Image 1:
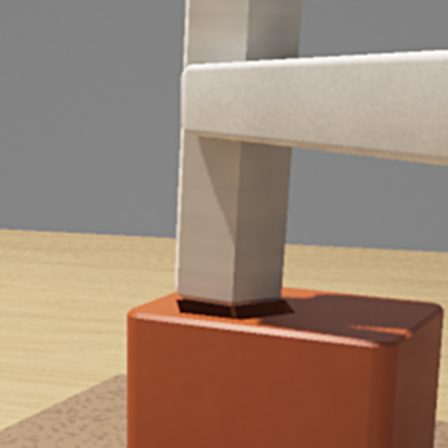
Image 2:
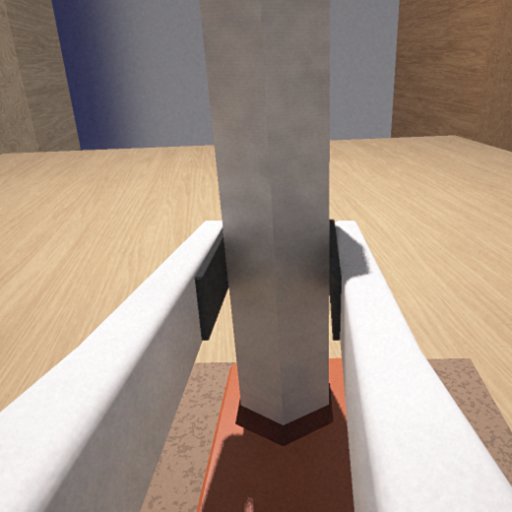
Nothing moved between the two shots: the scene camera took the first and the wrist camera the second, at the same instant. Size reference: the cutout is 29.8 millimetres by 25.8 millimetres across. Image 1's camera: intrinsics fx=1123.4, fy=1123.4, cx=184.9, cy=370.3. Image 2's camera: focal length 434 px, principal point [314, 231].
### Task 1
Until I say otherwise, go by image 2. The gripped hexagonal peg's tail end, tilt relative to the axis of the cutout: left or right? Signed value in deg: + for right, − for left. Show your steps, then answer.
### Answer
Tip at [286, 389]
50 mm back along its center line: [278, 225]
If it were straight, that would be at [281, 222]
The difference has a component of 3.0 px left
At about 4.23 px/mm, that's 3.0 / 4.23 = 0.7 mm
Its tail end leans asin(0.7 / 50) = 1° that way, so its tip points right
Answer: -1

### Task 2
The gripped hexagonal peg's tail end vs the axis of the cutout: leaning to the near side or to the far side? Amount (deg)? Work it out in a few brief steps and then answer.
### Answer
If it were straight, the gripped hexagonal peg would be seen about 49° from end-on
It's seen about 47° from end-on
Its tail end leans 49 - 47 = 2° to the near side, so its tip points to the far side
Answer: Near side, 2°

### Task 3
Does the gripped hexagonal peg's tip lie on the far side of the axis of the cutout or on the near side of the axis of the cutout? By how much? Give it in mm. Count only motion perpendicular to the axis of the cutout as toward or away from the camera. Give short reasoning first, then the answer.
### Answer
Image 2: tip at [286, 389], cutout at [285, 402]
Image 1: tip at [226, 293], cutout at [234, 306]
Let g be the gap along the axis, d the offset away from image 2's camera, and s the offset to the right in image 2
s ≈ 0.4 mm
In image 2 it looks 3.3 mm out along the axis: 0.73 g + 0.68 d = 3.3
In image 1 it looks -1.7 mm across the axis (right is positive): -0.94 d + 0.35 s = -1.7
Solving: g = 2.7 mm, d = 2.0 mm
Answer: Far side, 2.0 mm
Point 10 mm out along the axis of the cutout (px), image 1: [235, 262]
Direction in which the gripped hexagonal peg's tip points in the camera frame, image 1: [-0.04, 0.96, 0.29]
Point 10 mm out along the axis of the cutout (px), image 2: [284, 373]
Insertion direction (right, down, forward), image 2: [0.00, 0.93, 0.36]
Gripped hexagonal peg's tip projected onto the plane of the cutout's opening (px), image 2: [286, 397]
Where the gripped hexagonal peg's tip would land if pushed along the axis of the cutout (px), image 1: [226, 304]
